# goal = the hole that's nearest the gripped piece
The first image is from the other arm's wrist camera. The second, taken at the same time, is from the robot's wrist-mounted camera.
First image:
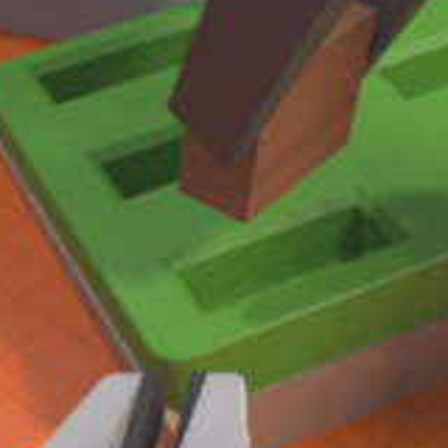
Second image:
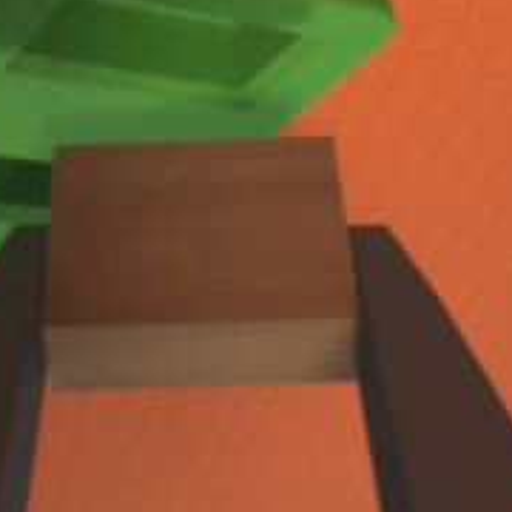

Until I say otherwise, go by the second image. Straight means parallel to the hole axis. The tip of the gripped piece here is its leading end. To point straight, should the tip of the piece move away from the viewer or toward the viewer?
toward

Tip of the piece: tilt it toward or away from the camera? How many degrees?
Toward, 14°

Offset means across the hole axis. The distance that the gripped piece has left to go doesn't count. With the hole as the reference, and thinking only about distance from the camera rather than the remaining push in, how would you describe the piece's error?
Further from the camera than the target

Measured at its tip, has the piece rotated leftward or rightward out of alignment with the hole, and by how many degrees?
Rightward, 8°

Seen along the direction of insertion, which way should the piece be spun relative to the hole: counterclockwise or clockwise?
It should be spun clockwise.
